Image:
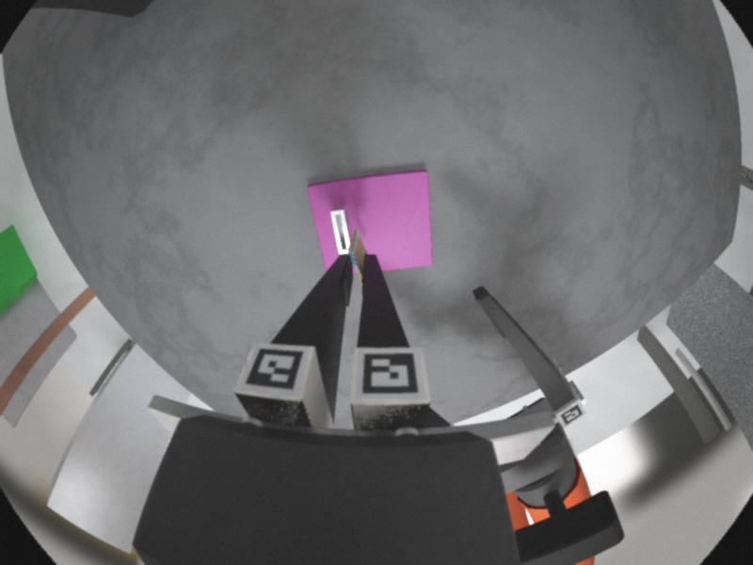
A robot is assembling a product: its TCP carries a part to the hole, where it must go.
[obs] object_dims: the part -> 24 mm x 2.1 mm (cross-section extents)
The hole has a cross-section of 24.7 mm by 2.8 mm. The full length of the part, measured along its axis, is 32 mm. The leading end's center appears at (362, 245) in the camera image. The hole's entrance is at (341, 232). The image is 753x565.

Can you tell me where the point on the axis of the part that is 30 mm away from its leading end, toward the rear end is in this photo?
(357, 267)
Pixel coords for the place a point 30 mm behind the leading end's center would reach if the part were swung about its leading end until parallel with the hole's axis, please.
(359, 268)
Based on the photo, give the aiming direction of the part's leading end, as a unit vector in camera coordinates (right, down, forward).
[0.04, -0.49, 0.87]
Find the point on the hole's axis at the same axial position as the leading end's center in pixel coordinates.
(340, 235)
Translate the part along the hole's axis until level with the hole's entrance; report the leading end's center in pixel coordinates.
(362, 242)
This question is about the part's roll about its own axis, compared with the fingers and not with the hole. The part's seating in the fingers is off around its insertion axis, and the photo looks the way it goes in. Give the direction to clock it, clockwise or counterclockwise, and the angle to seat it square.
clockwise, 18.0°
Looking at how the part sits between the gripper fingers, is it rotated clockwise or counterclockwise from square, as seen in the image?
Counterclockwise
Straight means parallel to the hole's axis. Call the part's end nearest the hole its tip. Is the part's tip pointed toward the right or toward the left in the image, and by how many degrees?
Toward the right, 2.7°
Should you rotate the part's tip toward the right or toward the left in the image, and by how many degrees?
Toward the left, 2.7°
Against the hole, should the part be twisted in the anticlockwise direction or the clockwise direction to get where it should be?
clockwise
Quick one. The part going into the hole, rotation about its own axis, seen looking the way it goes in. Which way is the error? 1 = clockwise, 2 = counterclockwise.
2
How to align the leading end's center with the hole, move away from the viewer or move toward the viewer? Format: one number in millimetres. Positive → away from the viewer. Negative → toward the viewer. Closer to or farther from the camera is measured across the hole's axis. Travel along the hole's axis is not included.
-3.4
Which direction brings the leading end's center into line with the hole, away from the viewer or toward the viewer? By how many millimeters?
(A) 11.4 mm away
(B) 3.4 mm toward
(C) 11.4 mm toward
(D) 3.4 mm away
B
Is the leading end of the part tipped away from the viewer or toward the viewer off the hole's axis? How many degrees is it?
away, 0.6°
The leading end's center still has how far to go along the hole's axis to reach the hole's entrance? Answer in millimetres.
4.7 mm
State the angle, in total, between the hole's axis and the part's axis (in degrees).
2.8°
